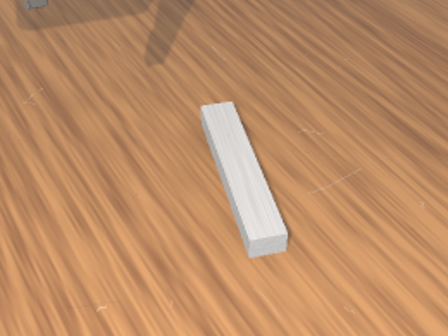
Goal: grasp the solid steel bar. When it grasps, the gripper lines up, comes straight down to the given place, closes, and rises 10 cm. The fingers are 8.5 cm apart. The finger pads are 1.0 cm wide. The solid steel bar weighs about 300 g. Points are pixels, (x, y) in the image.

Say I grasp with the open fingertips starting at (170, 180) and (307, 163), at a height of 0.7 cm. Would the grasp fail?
No.
